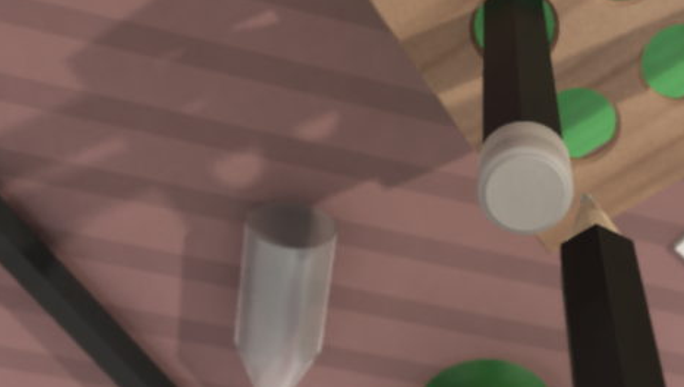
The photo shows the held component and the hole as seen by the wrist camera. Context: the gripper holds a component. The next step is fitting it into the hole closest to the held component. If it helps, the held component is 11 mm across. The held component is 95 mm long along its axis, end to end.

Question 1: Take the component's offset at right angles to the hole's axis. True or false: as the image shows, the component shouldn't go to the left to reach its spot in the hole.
True
